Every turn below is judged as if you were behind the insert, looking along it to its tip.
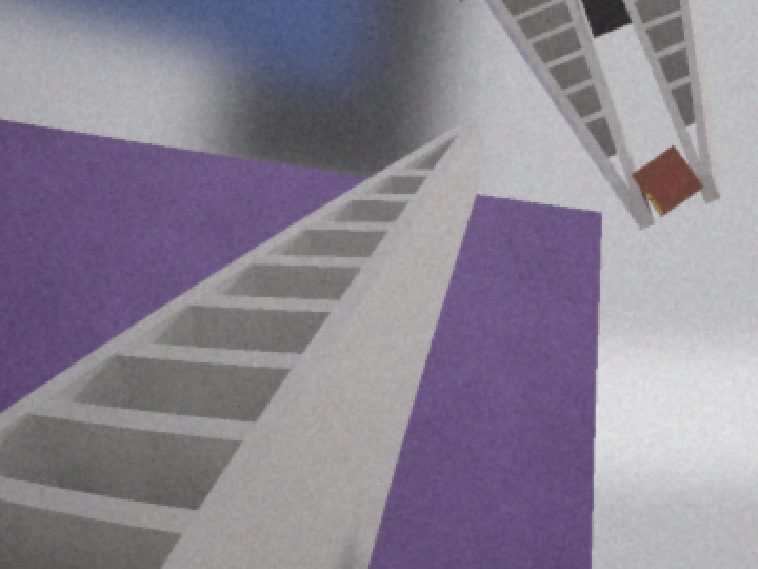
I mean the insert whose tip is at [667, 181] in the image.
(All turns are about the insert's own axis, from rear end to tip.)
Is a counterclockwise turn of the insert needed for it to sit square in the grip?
Yes

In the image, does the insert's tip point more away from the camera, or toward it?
Toward

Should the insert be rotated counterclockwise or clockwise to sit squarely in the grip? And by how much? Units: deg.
Counterclockwise, 13.9°
